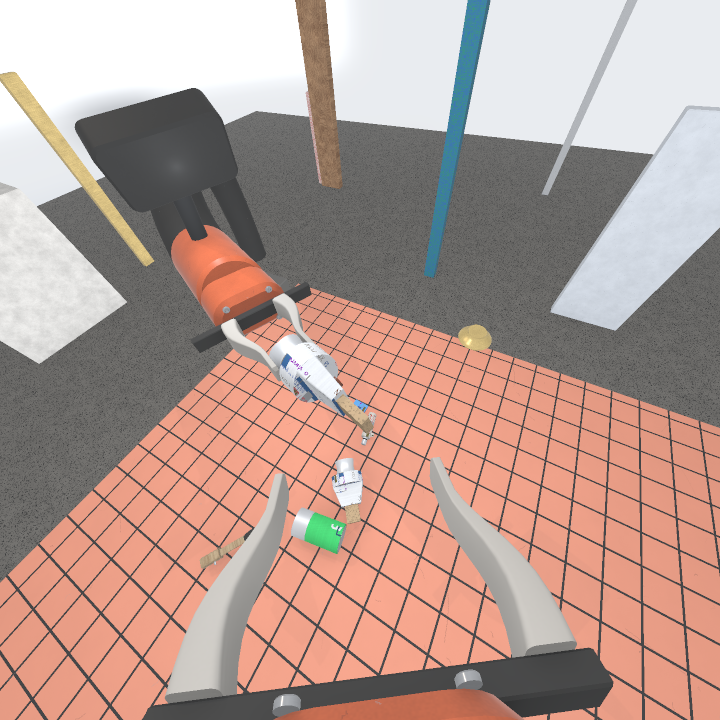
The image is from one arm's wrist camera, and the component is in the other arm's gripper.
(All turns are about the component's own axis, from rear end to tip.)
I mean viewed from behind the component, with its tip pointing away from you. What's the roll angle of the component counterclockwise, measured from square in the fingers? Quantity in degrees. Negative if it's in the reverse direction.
-11

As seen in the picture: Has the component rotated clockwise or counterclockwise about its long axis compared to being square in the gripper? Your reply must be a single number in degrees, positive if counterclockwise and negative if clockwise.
11

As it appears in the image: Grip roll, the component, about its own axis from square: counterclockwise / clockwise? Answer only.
Counterclockwise
